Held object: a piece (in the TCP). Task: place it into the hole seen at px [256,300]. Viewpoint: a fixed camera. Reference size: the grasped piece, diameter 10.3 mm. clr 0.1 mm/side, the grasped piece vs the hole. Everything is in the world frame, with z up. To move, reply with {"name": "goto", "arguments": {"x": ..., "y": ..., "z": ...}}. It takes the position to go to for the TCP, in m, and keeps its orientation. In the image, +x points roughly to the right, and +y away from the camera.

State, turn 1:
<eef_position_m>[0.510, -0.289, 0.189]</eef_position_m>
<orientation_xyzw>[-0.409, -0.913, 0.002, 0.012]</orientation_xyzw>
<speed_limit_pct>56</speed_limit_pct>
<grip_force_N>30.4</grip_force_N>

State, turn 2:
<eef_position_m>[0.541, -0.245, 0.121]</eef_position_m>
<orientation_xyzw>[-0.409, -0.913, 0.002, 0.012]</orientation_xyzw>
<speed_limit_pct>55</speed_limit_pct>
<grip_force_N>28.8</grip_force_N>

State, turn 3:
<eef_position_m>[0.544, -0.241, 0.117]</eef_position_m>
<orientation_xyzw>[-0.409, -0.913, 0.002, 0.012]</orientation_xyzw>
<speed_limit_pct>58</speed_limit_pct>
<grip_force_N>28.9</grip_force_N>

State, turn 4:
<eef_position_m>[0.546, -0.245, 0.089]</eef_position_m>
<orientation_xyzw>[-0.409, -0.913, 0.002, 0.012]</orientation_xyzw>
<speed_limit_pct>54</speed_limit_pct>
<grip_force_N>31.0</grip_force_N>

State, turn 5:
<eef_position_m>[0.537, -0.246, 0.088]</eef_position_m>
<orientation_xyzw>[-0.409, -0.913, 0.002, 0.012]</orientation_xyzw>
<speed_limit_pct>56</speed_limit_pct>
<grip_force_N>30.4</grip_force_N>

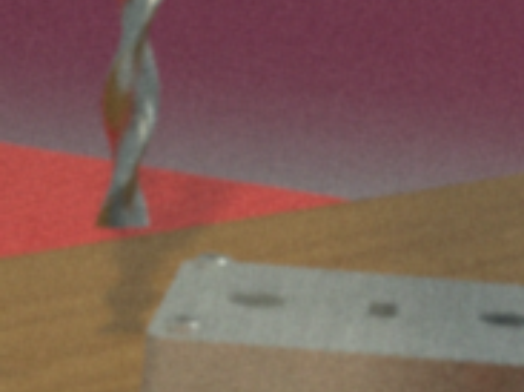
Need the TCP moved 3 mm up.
{"name": "goto", "arguments": {"x": 0.537, "y": -0.246, "z": 0.091}}
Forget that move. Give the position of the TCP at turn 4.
[0.546, -0.245, 0.089]
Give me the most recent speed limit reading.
56%
